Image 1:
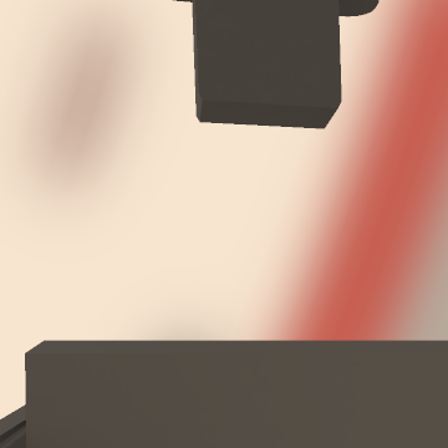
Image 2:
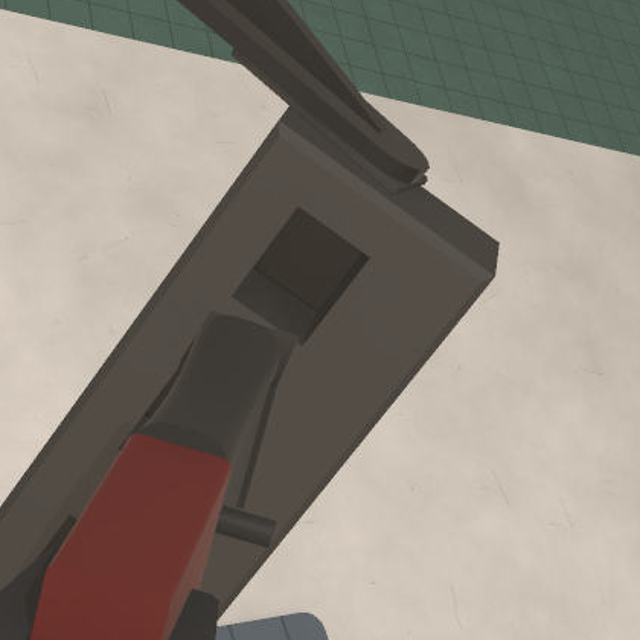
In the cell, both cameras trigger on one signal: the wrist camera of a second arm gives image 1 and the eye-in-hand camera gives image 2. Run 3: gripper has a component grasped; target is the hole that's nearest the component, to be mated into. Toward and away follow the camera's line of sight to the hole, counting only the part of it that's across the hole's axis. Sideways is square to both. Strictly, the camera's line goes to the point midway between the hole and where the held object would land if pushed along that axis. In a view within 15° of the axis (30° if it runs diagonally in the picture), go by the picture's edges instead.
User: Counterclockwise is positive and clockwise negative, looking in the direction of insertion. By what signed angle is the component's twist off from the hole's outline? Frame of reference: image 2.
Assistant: +20°

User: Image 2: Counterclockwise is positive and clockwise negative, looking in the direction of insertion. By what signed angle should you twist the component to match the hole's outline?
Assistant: -20°

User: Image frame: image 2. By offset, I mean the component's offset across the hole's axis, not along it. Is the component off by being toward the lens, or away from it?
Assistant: Away from the lens, 4.6 mm.

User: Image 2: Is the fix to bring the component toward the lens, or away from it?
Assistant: Toward the lens, 4.6 mm.

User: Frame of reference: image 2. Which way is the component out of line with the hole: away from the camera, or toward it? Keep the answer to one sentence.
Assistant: It is out of line away from the camera.

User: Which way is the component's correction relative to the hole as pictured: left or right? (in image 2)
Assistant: Right

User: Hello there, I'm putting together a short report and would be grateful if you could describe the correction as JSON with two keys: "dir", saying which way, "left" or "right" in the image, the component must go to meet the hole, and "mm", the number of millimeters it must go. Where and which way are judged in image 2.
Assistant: {"dir": "right", "mm": 1.1}

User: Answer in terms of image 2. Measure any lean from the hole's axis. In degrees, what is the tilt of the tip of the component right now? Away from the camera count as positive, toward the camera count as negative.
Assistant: +2°

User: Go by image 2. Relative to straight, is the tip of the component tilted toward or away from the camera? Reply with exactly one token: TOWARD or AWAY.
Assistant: AWAY

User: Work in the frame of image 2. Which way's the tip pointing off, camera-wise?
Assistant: Away from the camera.
